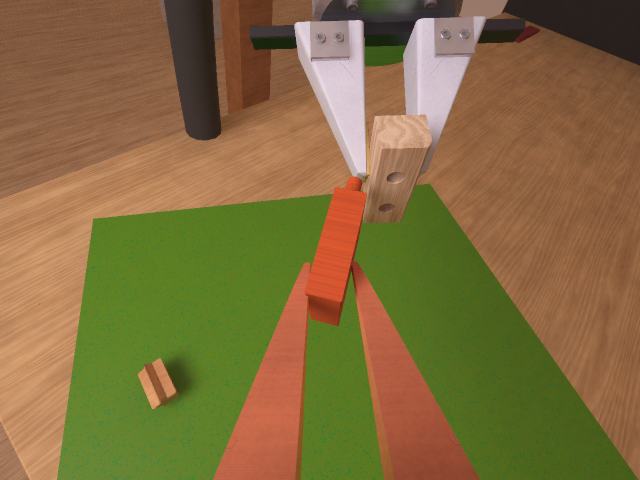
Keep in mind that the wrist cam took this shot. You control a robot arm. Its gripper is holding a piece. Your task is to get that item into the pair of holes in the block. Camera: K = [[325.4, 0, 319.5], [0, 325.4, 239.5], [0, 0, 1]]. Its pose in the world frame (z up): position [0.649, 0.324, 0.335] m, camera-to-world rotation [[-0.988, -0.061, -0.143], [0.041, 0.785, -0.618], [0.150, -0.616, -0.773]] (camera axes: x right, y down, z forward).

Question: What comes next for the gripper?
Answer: Tilt the piece's tail end 15 degrees right, pivoting on its tip. Shift the piece 17.0 mm right and 3.6 mm away from the camera. Then guide it straight in.
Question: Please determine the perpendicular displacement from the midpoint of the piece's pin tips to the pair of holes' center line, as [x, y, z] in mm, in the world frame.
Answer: [-17.2, 0.5, 2.5]
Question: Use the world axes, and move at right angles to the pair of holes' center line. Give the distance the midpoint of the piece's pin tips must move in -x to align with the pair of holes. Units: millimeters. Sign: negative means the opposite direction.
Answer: 17.2
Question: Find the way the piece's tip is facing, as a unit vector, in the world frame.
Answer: [-0.26, -0.93, 0.25]
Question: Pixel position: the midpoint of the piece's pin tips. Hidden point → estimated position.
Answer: (353, 196)
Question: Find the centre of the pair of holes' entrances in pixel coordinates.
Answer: (390, 194)
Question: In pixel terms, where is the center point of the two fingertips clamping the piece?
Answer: (330, 265)
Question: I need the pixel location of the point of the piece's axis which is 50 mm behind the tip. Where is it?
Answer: (326, 299)
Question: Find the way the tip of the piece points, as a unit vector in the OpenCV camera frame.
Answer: [0.25, -0.87, 0.42]
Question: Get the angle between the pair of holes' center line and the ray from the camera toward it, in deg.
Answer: 56 degrees
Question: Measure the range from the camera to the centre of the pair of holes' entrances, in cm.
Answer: 15.5 cm
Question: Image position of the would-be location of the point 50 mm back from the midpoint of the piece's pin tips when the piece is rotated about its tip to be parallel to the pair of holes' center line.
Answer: (361, 302)
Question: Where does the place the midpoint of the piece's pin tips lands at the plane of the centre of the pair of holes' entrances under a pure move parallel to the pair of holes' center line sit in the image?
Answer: (353, 194)
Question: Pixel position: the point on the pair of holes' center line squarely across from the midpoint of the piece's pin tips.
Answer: (391, 195)
